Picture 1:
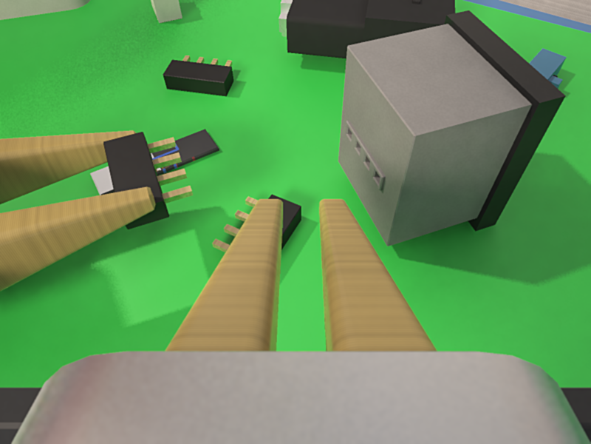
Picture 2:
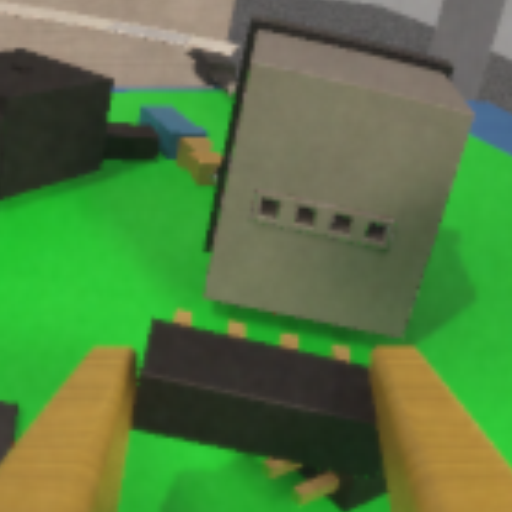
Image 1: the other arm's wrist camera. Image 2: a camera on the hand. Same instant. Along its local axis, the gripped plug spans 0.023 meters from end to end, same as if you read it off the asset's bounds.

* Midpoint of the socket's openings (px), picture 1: (362, 154)
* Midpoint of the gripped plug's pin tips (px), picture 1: (182, 165)
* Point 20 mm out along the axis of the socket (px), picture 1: (311, 168)
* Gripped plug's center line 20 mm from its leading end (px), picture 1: (124, 181)
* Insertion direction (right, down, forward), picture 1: [0.94, -0.28, 0.20]
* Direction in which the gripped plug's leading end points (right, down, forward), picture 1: [0.93, -0.30, 0.22]
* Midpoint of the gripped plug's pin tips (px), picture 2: (261, 335)
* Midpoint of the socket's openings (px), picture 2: (323, 221)
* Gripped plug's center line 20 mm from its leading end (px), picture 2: (262, 414)
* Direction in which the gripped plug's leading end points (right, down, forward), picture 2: [0.00, -0.55, 0.84]
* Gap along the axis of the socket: 62.9 mm
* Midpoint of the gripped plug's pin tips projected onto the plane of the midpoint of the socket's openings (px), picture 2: (269, 188)
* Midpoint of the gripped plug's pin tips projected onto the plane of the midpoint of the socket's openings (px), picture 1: (348, 122)
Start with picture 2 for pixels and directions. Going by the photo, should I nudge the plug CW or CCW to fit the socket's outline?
Nudge it 3° CCW.
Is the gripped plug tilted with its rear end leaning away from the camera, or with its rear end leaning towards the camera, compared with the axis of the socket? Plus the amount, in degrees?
Away, 1 degree
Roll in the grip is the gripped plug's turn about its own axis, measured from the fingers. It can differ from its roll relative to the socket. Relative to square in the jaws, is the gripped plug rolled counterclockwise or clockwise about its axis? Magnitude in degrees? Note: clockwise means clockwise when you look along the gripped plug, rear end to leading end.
Clockwise, 14 degrees
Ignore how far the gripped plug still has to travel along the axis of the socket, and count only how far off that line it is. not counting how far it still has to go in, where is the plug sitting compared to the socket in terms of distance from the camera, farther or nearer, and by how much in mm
nearer, 7.7 mm
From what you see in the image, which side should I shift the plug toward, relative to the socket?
The right
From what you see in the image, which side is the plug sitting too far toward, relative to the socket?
The left
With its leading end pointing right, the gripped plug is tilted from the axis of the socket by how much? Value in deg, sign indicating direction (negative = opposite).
-2
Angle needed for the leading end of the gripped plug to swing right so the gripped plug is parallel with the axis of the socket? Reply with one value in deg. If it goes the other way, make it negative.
2
